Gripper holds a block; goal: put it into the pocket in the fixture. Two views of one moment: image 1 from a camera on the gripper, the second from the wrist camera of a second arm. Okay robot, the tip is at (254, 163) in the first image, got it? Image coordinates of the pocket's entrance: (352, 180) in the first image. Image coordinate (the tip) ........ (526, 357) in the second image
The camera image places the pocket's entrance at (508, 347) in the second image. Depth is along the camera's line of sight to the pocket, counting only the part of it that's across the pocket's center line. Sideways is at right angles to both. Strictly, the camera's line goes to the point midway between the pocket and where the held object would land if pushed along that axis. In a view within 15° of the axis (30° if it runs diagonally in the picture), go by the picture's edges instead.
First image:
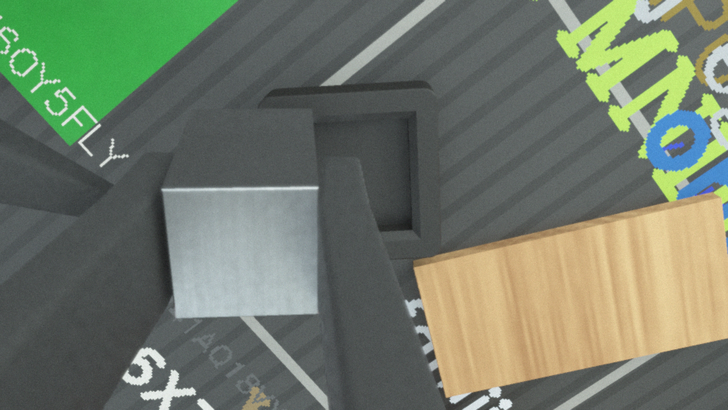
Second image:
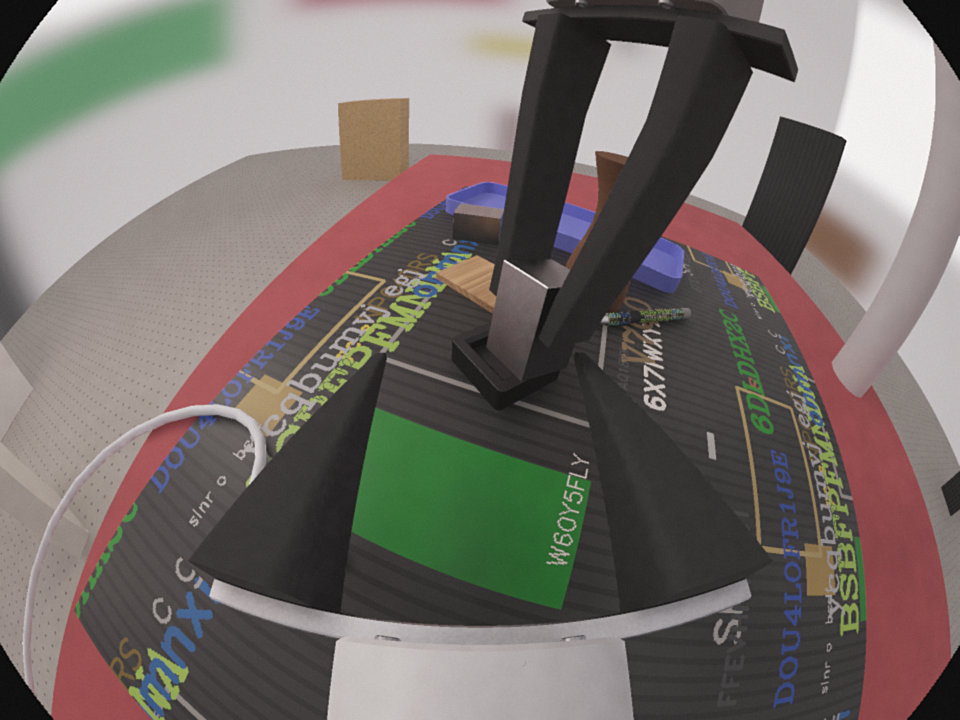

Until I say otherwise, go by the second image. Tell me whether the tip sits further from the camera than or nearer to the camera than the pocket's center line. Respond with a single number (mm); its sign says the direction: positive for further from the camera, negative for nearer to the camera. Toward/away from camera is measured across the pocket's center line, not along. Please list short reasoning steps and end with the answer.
The second image: tip at (526, 357), pocket at (508, 347)
The first image: tip at (254, 163), pocket at (352, 180)
Let g be the gap along the axis, d the offset away from the second image's camera, and s the offset to the right in the second image
s ≈ 9.3 mm
In the second image it looks -2.9 mm out along the axis: 0.74 g + 0.67 d - 0.02 s = -2.9
In the first image it looks -22.4 mm across the axis (right is positive): 0.78 d - 0.62 s = -22.4
Solving: g = 15.6 mm, d = -21.3 mm
So: -21.3
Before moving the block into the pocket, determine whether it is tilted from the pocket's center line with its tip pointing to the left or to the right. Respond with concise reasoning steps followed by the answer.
Tip at (526, 357)
30 mm back along its center line: (543, 296)
If it were straight, that would be at (539, 302)
The difference has a component of 3.1 px to the right
At about 2.54 px/mm, that's 3.1 / 2.54 = 1.2 mm
Its back end leans asin(1.2 / 30) = 2° that way, so its tip points to the left
So: Left
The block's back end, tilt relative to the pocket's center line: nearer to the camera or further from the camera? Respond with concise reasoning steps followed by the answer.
If it were straight, the block would be seen about 47° from end-on
It's seen about 58° from end-on
Its back end leans 58 - 47 = 11° further from the camera, so its tip points nearer to the camera
So: Further
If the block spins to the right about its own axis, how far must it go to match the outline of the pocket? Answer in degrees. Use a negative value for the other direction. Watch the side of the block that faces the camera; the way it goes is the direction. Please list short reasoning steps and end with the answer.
Across its tip, its midline runs from (509, 342) to (544, 375)
Matched to the pocket, that would run from (507, 342) to (546, 374)
So it's rolled about 5° to the left
So: +5
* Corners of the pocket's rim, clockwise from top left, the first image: (288, 125), (408, 119), (412, 232), (298, 238)
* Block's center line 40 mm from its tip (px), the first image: (244, 252)
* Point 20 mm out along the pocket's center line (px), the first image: (349, 204)
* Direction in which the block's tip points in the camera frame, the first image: [-0.09, -0.45, 0.89]
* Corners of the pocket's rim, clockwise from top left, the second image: (469, 340), (512, 323), (548, 354), (503, 376)
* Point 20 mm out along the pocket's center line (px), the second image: (514, 317)
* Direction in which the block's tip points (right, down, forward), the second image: [-0.16, 0.81, 0.57]
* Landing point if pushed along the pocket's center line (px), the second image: (520, 381)
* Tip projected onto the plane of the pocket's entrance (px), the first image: (264, 147)
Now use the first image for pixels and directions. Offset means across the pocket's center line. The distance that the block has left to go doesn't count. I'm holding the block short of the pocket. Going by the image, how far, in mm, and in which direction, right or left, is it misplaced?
23.2 mm, left
